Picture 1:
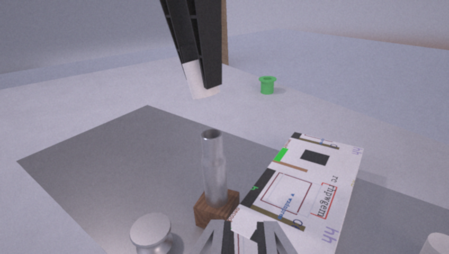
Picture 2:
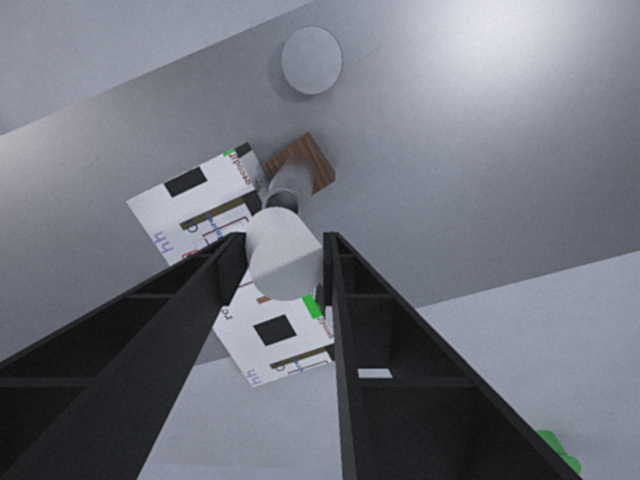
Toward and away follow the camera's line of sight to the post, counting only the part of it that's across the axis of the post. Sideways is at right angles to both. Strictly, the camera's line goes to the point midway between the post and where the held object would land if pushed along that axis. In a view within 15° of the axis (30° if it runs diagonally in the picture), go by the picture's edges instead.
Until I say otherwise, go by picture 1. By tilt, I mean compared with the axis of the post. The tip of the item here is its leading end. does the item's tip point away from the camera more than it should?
no
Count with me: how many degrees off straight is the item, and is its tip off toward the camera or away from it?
14 degrees, toward the camera.
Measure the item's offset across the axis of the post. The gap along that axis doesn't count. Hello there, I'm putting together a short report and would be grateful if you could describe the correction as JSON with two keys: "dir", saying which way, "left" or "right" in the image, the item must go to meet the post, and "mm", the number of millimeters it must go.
{"dir": "right", "mm": 1}
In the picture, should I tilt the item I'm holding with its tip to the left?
Yes
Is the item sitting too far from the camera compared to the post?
Yes
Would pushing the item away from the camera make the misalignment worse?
Yes
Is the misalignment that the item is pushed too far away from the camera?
Yes
